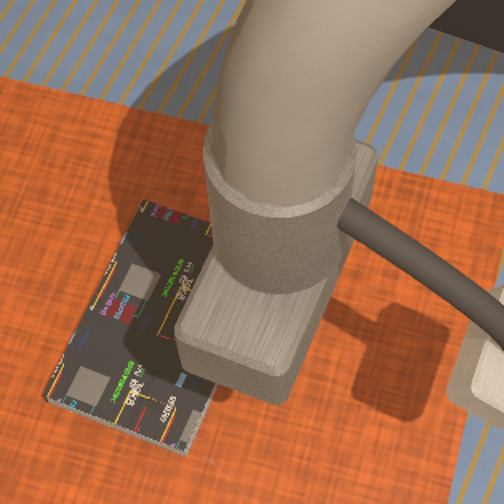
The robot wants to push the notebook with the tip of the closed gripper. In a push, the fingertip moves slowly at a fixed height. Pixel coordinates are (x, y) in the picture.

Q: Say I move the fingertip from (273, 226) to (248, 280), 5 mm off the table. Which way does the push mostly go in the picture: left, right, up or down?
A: down

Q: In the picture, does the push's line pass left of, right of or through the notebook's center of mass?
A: Right of it

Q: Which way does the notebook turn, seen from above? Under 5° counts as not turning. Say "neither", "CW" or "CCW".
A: CW
